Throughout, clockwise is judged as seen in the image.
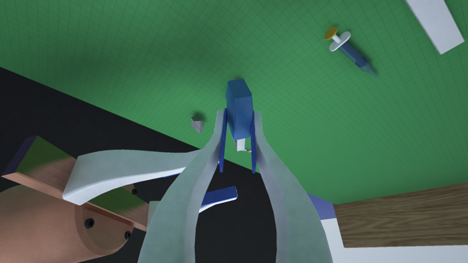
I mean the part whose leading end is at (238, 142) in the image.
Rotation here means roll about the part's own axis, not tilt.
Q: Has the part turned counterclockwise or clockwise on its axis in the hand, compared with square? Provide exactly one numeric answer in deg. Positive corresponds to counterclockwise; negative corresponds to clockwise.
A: 16.8
